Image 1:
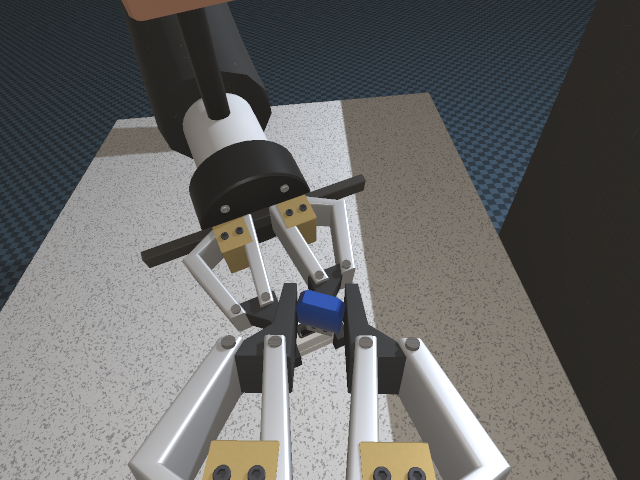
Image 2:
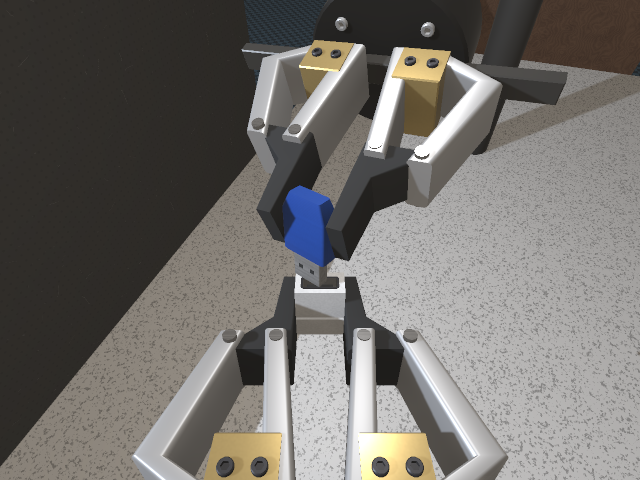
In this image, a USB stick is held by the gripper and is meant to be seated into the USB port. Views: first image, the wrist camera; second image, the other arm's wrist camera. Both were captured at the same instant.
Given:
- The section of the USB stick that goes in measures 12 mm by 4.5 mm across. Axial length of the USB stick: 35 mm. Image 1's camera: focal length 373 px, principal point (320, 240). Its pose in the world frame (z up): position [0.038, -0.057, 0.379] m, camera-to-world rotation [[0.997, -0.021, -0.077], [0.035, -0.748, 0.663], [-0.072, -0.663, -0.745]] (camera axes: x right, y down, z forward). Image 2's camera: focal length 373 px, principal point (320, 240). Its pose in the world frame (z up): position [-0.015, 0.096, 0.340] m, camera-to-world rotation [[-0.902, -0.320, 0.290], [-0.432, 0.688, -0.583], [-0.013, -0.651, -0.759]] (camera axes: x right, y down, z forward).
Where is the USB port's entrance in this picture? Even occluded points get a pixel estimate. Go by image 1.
(311, 326)
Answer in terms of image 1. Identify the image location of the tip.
(320, 328)
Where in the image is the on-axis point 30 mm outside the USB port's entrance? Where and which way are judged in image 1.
(309, 302)
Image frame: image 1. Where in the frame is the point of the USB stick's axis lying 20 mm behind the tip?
(320, 313)
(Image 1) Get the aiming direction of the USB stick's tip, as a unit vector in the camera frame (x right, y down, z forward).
[0.00, 0.51, 0.86]
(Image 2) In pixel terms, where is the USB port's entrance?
(319, 282)
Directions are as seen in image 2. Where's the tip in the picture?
(310, 277)
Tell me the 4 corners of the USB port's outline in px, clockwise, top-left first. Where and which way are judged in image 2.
(303, 277), (336, 277), (337, 287), (302, 287)
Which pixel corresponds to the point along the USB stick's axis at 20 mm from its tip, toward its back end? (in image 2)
(309, 234)
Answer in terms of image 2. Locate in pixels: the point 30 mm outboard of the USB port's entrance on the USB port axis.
(319, 214)
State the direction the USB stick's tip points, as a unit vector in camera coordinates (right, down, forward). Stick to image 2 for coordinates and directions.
[0.00, 0.79, 0.61]
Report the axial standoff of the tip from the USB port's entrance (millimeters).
0.2
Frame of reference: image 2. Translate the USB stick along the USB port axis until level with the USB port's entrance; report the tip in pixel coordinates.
(310, 277)
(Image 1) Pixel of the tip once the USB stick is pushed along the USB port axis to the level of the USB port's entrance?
(320, 328)
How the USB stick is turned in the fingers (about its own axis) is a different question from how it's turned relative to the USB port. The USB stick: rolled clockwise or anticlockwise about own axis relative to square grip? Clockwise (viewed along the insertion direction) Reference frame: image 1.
clockwise
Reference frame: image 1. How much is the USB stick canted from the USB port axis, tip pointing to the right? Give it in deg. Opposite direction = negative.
0
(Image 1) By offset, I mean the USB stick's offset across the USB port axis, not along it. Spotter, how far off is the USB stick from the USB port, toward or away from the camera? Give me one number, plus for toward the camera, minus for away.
+1.2 mm
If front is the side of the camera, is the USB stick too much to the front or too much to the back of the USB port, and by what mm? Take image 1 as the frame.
Too much to the front, 1.2 mm.
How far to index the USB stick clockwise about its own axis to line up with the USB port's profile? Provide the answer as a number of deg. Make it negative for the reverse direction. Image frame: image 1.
-40
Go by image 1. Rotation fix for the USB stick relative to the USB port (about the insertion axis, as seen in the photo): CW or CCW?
CCW
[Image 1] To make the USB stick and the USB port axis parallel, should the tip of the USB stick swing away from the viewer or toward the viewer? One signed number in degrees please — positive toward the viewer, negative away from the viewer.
0
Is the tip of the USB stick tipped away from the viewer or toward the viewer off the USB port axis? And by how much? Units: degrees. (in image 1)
0°
